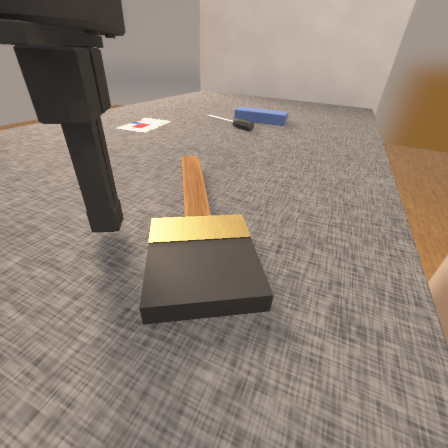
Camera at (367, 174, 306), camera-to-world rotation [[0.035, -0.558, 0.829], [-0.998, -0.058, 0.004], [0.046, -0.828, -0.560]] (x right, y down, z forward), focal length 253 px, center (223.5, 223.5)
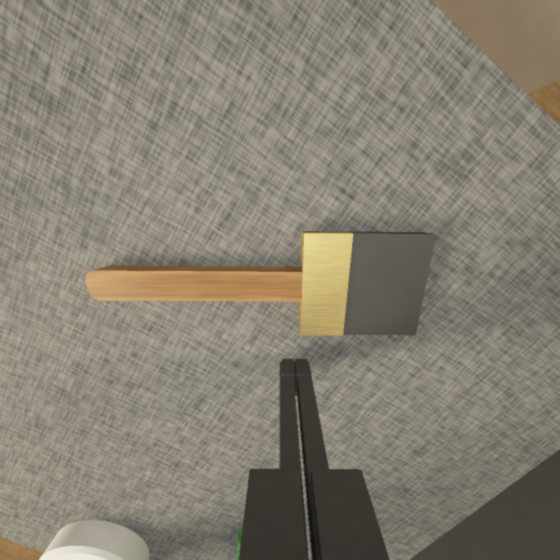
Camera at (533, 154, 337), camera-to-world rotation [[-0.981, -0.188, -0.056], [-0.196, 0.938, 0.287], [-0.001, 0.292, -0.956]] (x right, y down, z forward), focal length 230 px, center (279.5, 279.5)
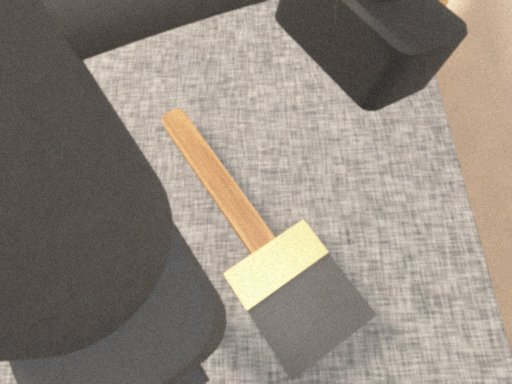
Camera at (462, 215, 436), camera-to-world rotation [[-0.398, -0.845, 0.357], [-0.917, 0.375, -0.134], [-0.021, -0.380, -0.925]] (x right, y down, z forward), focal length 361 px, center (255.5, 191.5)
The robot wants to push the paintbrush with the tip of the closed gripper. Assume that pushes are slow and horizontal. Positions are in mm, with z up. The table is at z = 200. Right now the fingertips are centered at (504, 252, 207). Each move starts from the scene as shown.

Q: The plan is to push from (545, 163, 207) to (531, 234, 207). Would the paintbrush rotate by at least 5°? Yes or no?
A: Yes

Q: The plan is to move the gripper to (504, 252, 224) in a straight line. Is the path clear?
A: Yes.

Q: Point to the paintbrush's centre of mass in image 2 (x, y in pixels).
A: (300, 284)

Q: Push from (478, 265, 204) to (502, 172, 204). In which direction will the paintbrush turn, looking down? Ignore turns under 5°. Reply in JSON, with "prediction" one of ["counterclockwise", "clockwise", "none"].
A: {"prediction": "counterclockwise"}

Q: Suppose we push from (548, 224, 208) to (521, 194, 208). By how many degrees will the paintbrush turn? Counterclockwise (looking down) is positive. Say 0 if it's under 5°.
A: -11

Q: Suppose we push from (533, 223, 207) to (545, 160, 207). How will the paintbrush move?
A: It slides, and turns clockwise by about 35° (seen from above).

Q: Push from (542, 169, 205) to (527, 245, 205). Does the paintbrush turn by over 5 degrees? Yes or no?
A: Yes

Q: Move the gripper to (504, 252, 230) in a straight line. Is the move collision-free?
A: Yes

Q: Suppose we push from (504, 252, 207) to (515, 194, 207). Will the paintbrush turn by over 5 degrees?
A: No.

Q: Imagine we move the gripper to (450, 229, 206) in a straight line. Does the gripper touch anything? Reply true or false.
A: false

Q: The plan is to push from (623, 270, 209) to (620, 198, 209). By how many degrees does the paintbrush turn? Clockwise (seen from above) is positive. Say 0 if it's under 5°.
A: 14

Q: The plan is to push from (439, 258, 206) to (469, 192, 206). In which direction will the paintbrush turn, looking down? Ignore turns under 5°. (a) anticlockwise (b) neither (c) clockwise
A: a

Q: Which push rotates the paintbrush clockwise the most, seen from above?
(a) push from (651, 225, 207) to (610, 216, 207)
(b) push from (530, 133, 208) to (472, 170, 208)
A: (b)
